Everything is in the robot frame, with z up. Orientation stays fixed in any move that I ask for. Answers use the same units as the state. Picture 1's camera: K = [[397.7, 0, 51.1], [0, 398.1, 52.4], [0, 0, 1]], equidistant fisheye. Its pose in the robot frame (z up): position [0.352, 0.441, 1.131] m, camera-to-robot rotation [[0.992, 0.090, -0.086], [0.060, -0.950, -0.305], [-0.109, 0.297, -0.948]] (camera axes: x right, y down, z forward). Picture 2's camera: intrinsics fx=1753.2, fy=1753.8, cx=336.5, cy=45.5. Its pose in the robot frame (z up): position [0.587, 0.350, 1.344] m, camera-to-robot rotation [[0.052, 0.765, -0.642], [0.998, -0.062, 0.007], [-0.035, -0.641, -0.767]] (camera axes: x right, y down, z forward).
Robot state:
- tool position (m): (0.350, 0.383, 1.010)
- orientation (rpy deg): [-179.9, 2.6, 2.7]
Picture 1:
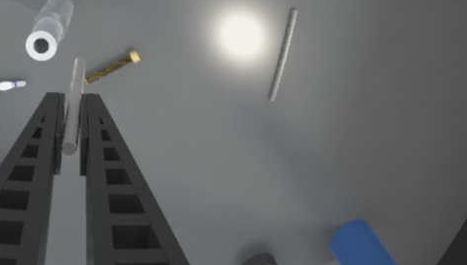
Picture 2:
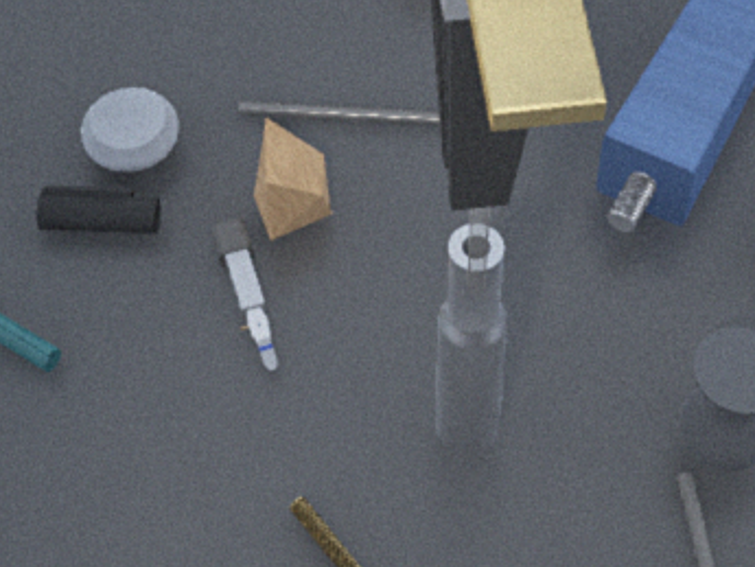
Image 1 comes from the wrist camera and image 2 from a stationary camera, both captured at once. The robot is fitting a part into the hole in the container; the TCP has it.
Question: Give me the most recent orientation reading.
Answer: [-179.9, 2.6, 2.7]
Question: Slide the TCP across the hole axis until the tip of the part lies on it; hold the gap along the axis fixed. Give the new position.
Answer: (0.331, 0.385, 1.010)
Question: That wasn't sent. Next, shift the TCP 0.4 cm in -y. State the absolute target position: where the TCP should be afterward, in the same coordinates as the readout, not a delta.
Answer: (0.350, 0.379, 1.010)
